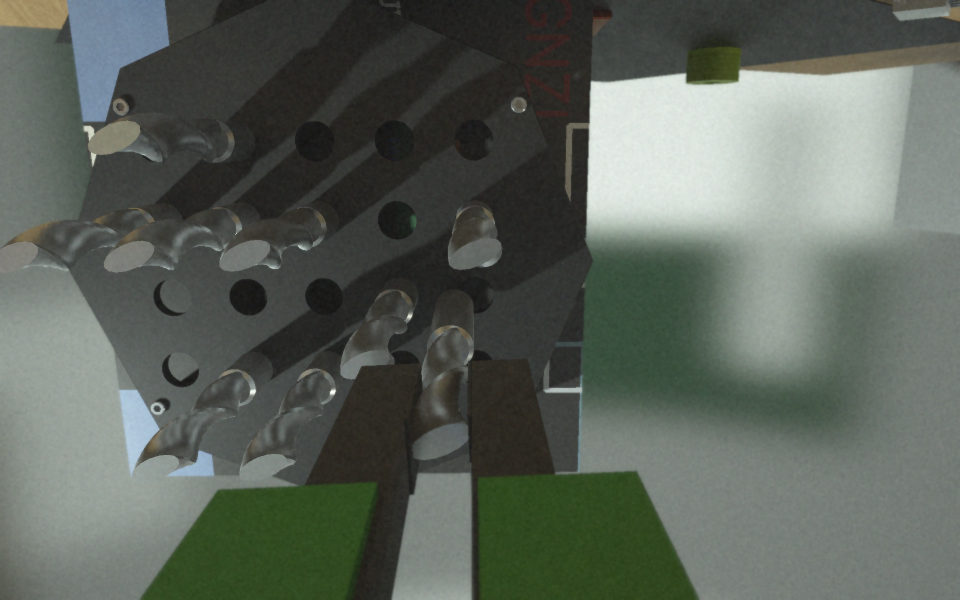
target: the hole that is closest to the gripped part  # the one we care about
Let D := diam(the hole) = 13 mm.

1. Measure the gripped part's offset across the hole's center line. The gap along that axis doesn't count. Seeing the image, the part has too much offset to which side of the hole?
The left
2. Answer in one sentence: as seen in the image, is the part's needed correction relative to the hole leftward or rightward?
Its needed correction is rightward.
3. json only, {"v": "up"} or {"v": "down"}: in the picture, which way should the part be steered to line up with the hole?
{"v": "up"}
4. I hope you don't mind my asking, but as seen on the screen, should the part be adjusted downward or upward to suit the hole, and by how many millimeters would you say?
Upward, 2 mm
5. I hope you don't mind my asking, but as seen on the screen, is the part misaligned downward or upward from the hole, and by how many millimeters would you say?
Downward, 2 mm
